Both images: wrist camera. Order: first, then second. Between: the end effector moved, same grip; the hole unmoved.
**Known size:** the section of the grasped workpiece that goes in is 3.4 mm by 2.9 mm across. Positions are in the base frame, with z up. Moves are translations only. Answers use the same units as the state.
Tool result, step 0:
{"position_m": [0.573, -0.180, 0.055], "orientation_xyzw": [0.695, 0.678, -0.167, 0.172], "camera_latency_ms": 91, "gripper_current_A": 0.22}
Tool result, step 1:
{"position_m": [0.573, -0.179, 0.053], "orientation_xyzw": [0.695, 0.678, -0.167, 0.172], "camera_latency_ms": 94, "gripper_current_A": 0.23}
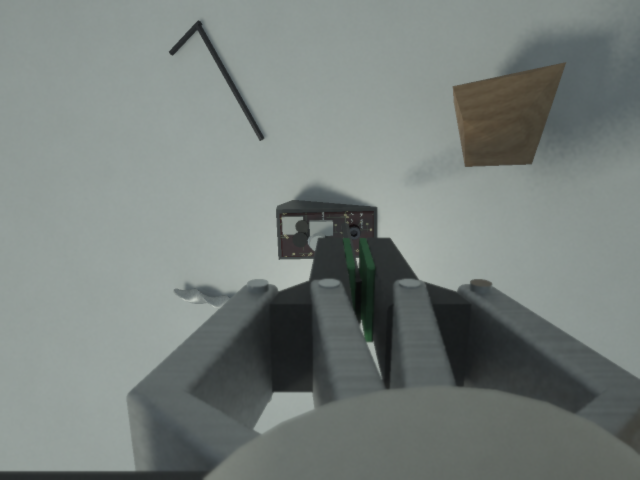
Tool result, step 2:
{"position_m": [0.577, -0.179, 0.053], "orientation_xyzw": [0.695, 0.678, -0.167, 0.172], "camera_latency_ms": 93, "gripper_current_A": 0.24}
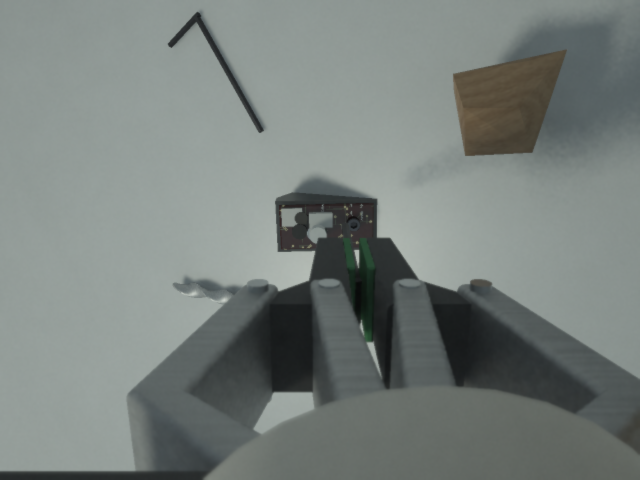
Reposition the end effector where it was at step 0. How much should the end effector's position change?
[-0.004, -0.001, 0.002]
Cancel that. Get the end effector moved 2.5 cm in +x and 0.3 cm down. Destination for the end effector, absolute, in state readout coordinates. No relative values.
[0.602, -0.179, 0.050]
